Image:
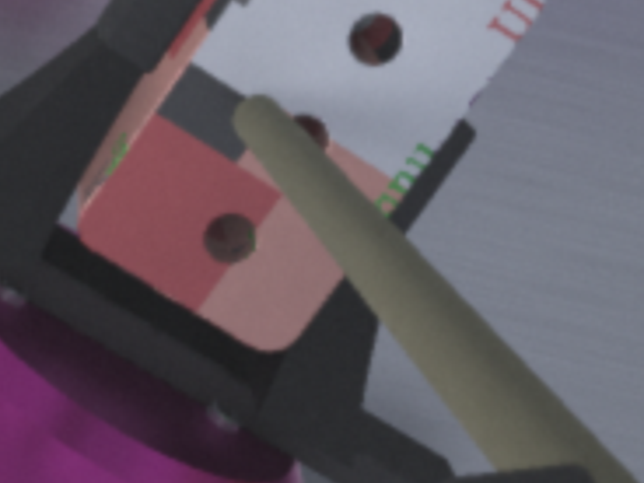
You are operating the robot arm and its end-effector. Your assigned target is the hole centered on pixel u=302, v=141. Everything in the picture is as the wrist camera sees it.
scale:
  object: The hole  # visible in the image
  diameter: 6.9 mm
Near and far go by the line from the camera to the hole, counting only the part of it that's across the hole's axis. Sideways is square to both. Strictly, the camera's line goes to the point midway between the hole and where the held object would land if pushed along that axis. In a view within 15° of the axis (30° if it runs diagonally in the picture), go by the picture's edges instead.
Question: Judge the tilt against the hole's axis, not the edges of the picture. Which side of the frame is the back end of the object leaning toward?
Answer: Right

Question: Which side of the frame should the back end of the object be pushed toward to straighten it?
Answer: Left

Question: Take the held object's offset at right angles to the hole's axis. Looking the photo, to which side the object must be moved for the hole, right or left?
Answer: Right

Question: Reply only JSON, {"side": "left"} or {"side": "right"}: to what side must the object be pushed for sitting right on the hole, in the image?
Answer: {"side": "right"}

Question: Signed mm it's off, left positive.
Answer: 4.1 mm

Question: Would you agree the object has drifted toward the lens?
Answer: Yes

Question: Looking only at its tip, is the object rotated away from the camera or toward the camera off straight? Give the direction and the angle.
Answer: Away from the camera, 3.3°
